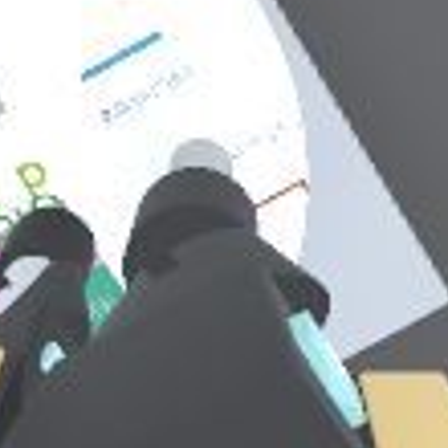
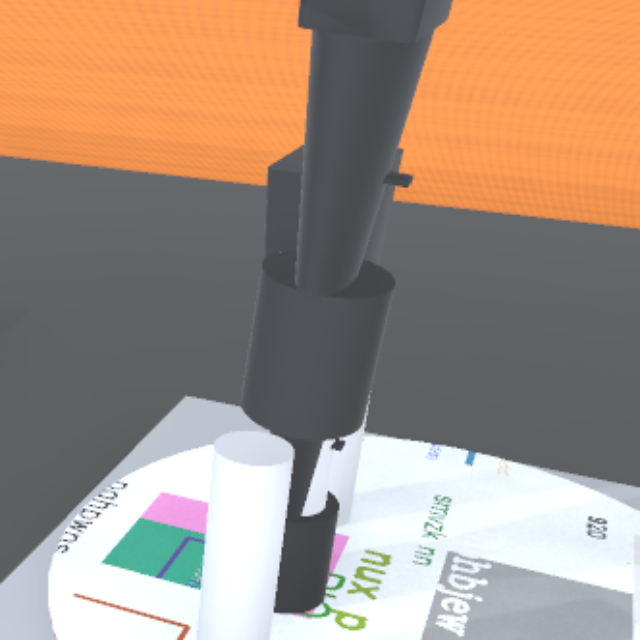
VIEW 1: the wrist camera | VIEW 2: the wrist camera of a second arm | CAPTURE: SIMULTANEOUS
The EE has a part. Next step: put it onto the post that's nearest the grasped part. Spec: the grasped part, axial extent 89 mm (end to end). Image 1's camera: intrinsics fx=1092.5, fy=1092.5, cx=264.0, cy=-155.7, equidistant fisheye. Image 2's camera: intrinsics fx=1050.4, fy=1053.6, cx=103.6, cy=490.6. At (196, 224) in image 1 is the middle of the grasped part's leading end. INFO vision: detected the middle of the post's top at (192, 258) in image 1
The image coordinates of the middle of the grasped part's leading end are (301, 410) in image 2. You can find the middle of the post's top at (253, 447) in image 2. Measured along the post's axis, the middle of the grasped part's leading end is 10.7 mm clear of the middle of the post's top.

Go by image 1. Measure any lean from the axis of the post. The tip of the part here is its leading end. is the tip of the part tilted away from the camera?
yes
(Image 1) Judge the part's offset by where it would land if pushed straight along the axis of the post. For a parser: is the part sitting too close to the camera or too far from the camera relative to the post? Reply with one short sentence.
It is too close to the camera.
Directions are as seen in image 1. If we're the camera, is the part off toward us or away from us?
toward us
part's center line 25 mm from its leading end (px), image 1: (191, 278)
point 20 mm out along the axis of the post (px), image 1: (187, 309)
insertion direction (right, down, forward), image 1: [-0.03, -0.01, 1.00]
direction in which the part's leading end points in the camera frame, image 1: [-0.03, 0.06, 1.00]
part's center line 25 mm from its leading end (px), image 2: (332, 249)
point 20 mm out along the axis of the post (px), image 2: (266, 330)
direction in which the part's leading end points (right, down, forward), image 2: [-0.07, 0.84, 0.53]
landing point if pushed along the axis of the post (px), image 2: (293, 474)
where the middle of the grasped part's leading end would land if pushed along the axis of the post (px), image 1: (198, 201)
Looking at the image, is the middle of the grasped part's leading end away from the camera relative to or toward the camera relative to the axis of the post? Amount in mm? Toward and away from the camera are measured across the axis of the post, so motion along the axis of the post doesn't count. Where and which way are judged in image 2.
toward, 7.7 mm
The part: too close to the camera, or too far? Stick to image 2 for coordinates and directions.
Too close
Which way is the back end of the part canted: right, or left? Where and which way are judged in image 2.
It's canted right.
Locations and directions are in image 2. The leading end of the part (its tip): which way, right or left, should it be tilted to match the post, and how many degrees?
Right, 3.0°
